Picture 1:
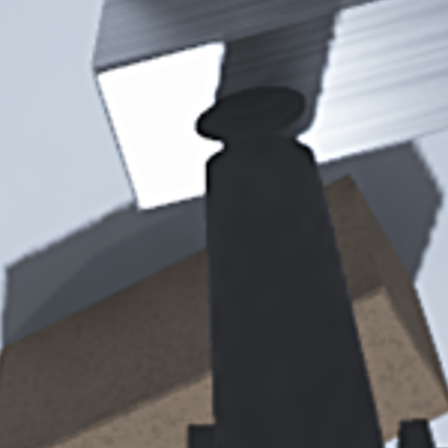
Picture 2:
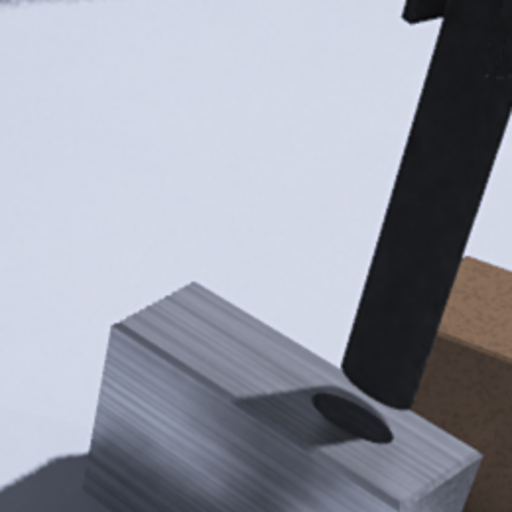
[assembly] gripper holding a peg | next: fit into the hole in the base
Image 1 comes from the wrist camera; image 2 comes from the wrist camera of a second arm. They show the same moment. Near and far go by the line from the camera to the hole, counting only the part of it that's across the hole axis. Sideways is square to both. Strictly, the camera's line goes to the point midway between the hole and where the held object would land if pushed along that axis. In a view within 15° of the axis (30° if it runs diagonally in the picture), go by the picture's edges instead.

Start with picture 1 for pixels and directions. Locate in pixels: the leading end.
[259, 160]
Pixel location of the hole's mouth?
[249, 115]
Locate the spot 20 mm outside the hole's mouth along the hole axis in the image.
[258, 184]
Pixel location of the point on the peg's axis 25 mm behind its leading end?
[273, 258]
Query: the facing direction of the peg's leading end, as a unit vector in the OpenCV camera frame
[0.00, -0.31, 0.95]
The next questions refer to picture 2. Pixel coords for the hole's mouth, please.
[351, 418]
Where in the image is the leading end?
[376, 384]
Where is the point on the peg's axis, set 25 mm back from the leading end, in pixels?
[415, 260]
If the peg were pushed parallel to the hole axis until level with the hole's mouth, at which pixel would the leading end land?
[368, 408]
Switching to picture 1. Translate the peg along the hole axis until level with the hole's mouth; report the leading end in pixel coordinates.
[256, 144]
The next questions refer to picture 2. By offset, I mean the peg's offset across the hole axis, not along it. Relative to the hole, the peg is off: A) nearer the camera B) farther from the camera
B
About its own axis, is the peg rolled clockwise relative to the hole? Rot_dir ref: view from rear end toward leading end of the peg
Yes
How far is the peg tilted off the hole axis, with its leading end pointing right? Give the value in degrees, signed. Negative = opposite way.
0
